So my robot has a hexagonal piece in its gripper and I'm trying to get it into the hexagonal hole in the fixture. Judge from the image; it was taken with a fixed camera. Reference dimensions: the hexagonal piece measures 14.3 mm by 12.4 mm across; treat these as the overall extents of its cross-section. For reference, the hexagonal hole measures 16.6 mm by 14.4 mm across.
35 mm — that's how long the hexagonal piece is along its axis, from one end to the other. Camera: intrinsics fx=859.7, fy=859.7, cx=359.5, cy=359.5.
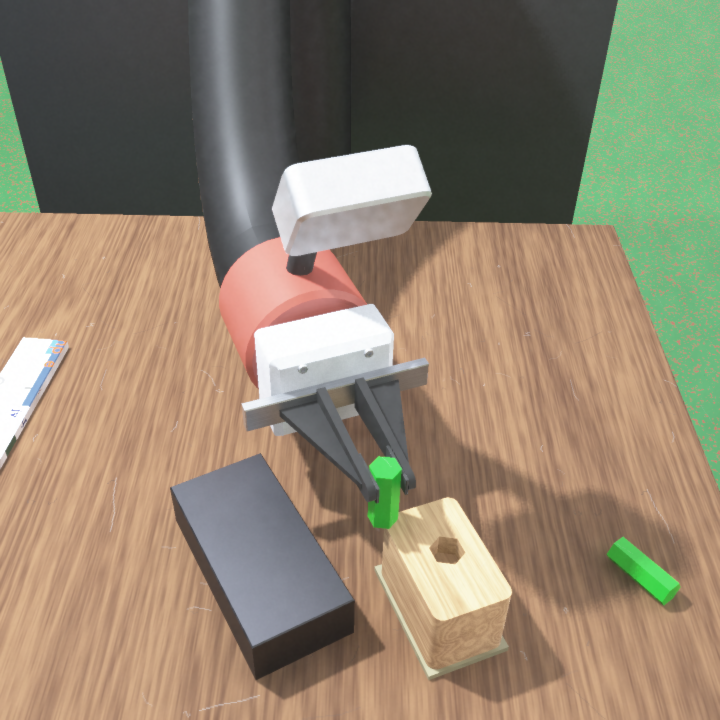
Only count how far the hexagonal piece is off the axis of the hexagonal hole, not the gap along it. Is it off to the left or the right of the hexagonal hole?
left
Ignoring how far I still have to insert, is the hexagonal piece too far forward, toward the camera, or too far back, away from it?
It's too far back.
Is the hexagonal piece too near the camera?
No
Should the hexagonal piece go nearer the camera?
Yes
